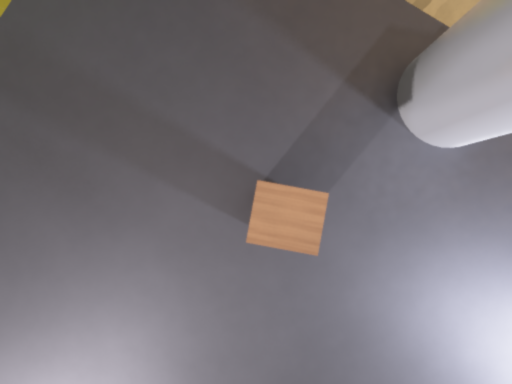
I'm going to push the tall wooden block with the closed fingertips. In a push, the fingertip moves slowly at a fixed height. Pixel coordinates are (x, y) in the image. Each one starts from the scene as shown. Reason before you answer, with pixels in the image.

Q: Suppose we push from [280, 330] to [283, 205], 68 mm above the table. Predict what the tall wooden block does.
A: Center of mass: [279, 213]
The push is 68 mm up, and the edge of the base is 15 mm past the center of mass.
Tipping takes table friction over about 0.2, and most tables have more.
Answer: It starts to tip over.

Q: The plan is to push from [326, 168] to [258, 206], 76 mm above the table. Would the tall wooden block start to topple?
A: Center of mass: [279, 213]
The push is 76 mm up, and the edge of the base is 17 mm past the center of mass.
Tipping takes table friction over about 0.2, and most tables have more.
Answer: Yes
